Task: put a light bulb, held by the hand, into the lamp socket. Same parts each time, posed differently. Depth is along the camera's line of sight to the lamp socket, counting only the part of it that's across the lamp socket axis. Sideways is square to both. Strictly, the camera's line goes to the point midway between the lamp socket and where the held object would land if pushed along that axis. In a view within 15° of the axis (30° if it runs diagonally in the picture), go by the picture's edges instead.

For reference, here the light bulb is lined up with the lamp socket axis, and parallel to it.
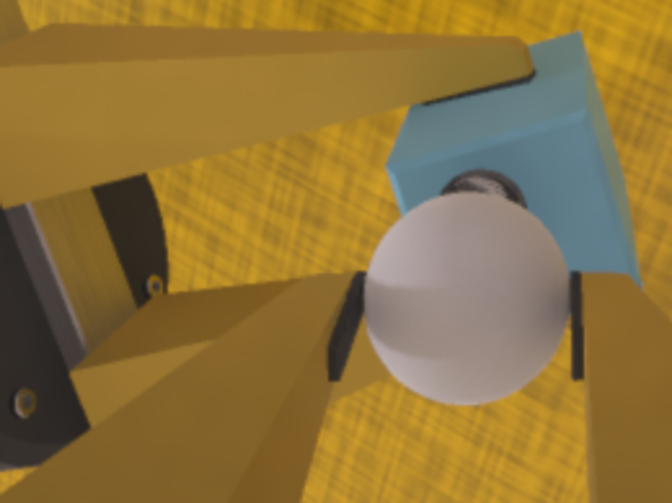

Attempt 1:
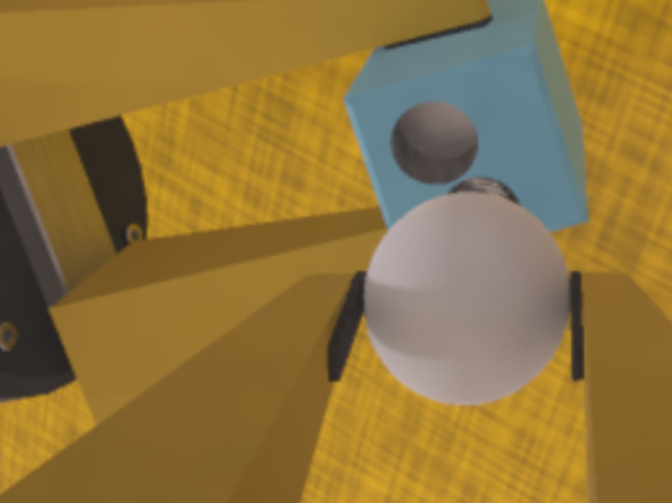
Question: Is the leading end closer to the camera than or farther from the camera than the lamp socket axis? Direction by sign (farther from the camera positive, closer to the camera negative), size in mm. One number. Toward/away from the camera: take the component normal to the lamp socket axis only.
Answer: 5
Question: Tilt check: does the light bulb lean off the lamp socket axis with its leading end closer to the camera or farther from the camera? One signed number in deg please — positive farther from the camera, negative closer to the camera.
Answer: 0
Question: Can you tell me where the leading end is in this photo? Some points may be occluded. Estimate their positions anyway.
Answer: [481, 214]
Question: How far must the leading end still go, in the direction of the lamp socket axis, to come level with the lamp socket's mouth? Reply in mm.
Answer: 11 mm

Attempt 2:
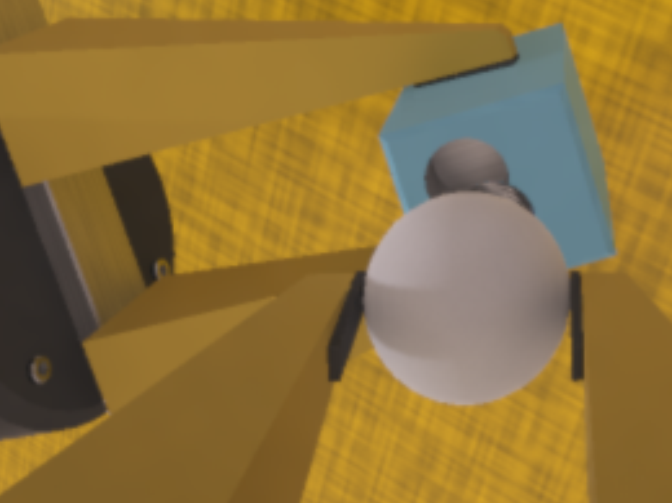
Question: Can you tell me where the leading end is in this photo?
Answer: [495, 219]
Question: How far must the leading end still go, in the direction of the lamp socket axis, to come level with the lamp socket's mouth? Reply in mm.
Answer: 16 mm

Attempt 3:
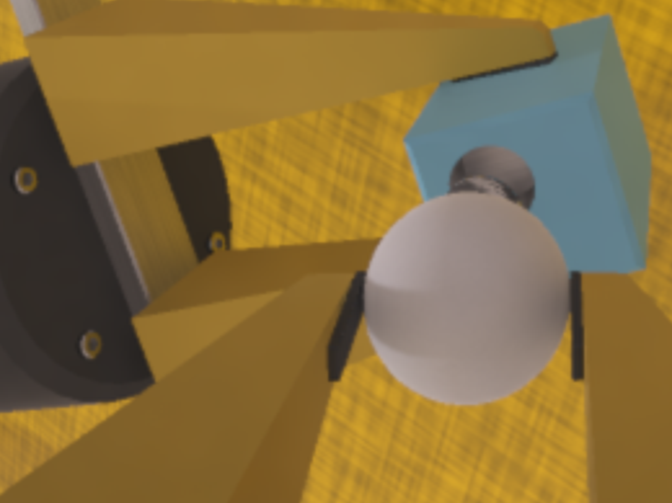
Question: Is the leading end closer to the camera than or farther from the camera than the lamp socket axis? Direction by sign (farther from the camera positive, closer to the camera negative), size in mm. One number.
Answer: 0
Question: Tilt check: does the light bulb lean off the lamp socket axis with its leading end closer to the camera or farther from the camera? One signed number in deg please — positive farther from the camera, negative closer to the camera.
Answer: 3
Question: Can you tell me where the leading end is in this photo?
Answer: [481, 213]
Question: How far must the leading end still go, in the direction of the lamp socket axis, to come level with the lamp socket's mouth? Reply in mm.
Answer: 11 mm

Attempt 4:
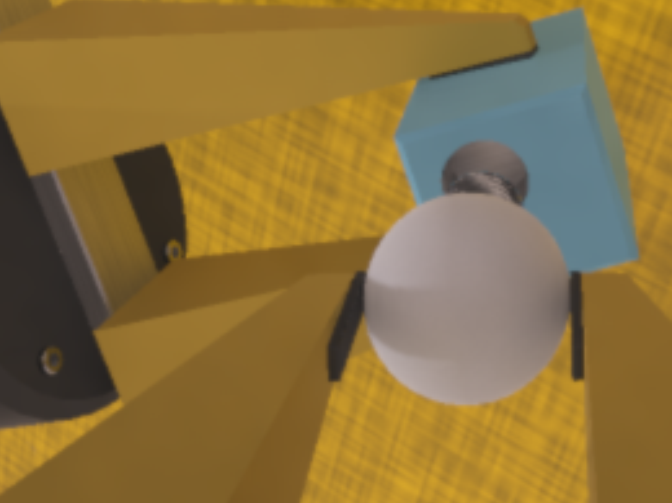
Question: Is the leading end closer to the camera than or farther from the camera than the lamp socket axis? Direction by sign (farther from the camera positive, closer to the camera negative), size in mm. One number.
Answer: 0
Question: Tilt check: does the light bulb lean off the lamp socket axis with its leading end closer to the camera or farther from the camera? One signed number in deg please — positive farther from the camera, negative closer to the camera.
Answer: 0
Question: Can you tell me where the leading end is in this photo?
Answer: [483, 209]
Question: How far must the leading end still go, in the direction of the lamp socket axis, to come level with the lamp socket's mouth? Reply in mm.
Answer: 9 mm

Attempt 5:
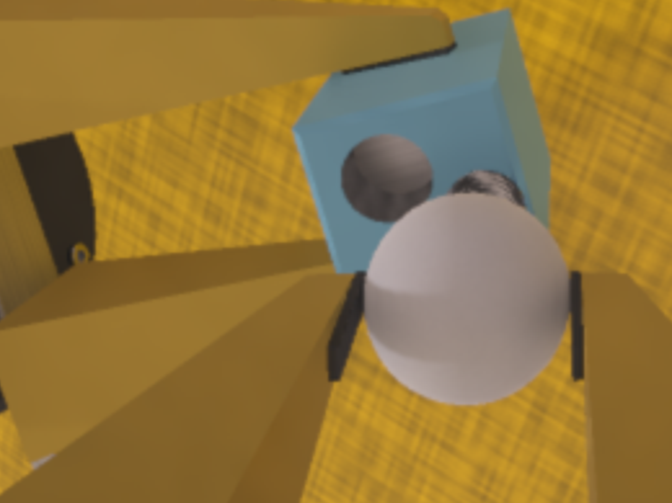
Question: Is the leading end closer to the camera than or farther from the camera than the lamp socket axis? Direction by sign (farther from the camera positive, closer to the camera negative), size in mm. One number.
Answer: 0
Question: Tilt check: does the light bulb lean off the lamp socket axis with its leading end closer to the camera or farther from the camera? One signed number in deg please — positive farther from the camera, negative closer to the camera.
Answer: -3
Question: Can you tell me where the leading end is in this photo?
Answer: [485, 207]
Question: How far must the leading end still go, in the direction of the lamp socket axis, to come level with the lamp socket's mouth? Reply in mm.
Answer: 0 mm

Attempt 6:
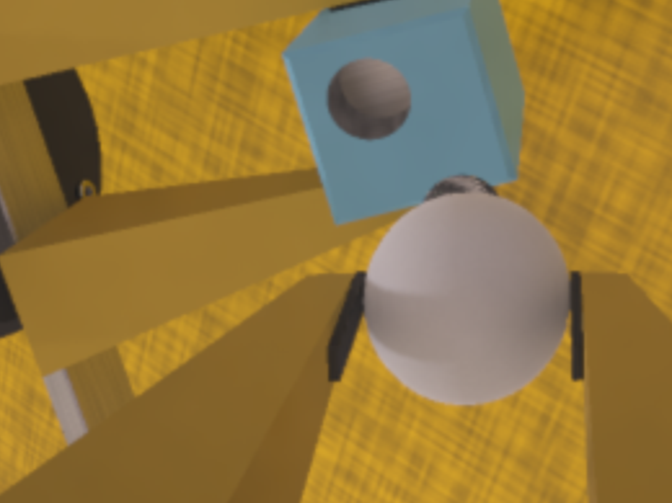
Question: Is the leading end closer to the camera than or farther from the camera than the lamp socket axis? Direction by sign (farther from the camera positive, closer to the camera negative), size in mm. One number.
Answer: 5
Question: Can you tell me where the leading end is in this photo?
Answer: [461, 212]
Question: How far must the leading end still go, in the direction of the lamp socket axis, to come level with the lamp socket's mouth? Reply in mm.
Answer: 19 mm

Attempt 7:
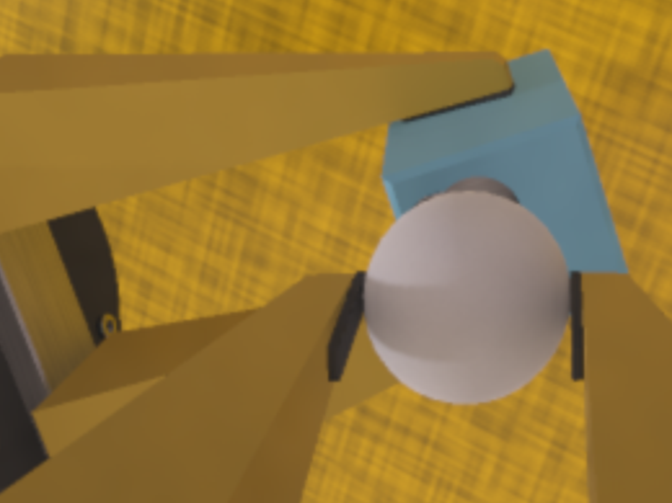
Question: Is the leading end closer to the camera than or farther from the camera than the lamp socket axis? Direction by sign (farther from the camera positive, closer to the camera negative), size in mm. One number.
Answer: 0
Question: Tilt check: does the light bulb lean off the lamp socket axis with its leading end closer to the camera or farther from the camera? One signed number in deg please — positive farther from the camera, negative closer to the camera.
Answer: 2
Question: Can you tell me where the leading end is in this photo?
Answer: [442, 230]
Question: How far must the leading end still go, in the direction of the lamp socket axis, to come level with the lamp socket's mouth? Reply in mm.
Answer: 3 mm
